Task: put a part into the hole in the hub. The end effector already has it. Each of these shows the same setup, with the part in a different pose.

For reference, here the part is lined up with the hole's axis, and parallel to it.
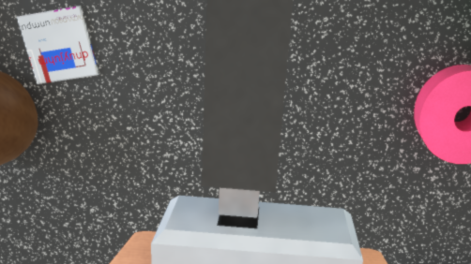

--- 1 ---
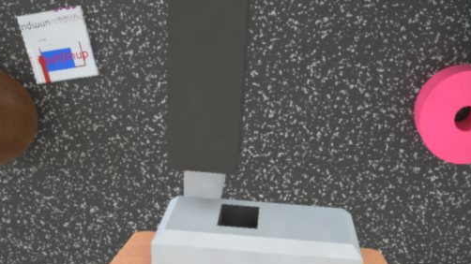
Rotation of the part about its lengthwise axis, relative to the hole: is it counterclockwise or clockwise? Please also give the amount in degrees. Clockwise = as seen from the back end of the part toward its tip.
0°

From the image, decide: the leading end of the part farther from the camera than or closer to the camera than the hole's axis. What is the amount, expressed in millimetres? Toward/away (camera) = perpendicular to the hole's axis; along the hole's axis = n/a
7 mm farther

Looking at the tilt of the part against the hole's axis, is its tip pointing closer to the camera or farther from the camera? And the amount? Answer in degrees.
0°
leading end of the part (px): (205, 189)
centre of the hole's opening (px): (238, 215)

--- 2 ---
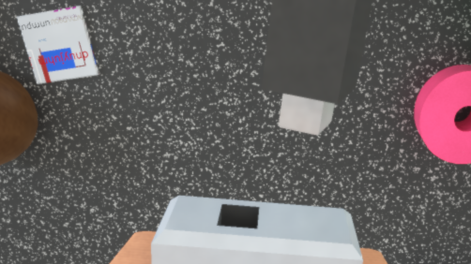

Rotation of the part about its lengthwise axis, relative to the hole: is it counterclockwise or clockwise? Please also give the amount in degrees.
17° clockwise

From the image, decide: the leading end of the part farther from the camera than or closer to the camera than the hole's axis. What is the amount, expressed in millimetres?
1 mm farther

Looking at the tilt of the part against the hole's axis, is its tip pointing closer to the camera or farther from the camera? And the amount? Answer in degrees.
0°
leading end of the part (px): (305, 125)
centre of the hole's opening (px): (238, 215)

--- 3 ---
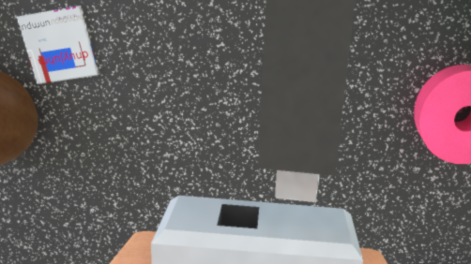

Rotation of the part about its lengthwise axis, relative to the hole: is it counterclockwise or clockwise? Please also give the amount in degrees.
6° clockwise

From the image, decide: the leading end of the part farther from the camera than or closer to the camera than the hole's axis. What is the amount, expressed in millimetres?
2 mm closer

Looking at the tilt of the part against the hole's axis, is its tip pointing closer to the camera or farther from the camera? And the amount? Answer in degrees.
2° farther
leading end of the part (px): (297, 189)
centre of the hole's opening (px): (238, 215)

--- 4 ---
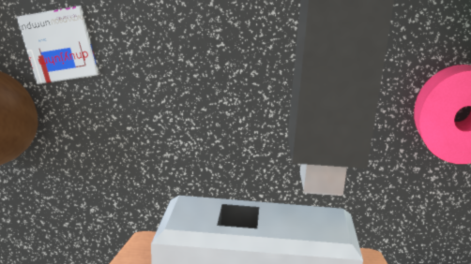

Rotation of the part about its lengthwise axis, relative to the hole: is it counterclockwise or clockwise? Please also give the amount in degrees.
2° counterclockwise

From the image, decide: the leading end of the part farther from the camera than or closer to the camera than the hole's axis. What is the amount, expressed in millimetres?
1 mm farther

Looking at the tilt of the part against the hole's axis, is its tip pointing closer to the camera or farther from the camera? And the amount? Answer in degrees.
0°
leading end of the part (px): (320, 184)
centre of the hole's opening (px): (238, 215)

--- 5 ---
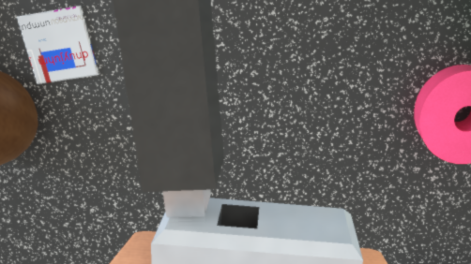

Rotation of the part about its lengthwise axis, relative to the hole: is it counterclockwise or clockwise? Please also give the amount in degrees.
0°

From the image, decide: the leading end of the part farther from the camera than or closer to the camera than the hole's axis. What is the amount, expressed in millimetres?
1 mm farther
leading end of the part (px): (189, 206)
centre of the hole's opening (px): (238, 215)

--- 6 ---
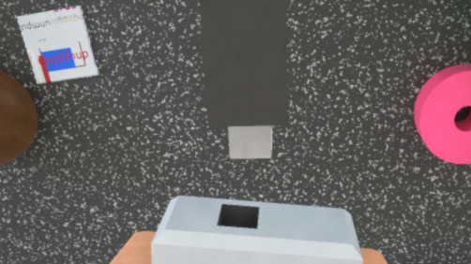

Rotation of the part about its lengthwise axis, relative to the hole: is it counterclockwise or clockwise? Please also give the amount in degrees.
0°

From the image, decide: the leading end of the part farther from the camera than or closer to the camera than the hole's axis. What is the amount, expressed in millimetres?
1 mm closer

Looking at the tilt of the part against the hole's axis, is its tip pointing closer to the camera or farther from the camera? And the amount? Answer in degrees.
0°
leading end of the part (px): (252, 150)
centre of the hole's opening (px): (238, 215)
